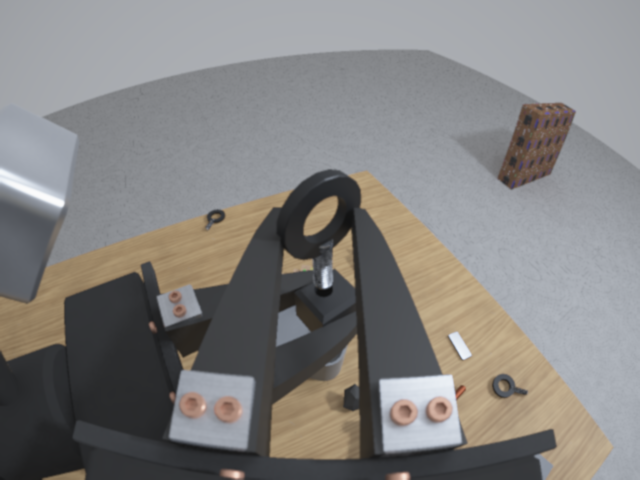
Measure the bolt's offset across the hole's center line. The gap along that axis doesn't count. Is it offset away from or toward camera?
Toward
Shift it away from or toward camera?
Away
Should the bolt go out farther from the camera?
Yes
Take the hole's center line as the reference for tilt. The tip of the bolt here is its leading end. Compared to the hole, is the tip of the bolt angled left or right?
Right.
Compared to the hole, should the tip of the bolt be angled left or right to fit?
Left.
